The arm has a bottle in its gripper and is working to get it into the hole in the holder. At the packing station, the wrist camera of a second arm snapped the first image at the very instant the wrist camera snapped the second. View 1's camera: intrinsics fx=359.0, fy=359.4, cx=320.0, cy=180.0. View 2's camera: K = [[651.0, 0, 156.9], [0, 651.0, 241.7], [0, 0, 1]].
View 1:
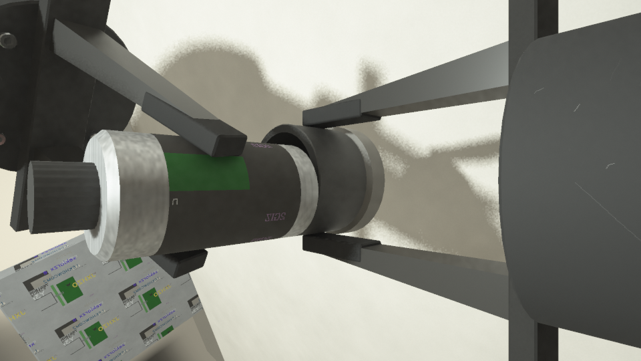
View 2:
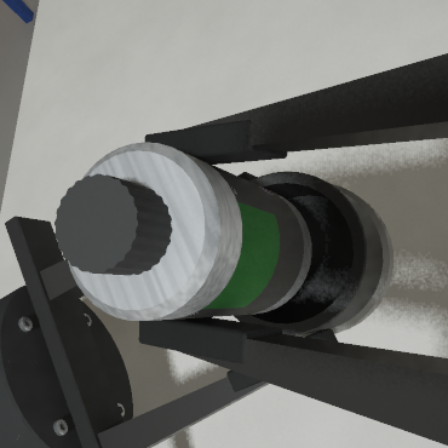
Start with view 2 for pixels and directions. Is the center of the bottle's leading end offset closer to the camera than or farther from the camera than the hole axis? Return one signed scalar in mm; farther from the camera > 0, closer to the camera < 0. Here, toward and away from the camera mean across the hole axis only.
+7.7
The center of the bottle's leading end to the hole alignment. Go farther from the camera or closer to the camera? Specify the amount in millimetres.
7.7 mm closer
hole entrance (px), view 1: (281, 180)
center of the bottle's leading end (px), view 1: (291, 190)
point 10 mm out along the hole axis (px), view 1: (259, 180)
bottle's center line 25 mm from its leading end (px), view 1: (230, 192)
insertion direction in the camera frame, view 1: [0.73, 0.00, 0.68]
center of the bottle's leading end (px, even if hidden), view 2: (252, 251)
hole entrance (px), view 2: (281, 252)
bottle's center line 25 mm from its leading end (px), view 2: (215, 244)
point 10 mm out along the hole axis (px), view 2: (269, 250)
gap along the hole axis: 0.4 mm
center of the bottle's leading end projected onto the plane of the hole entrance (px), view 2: (252, 251)
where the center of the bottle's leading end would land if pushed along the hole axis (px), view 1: (292, 190)
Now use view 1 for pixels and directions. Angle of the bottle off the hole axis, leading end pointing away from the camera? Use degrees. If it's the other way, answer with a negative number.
+0.4
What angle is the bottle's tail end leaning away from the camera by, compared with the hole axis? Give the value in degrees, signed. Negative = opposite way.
-0.4
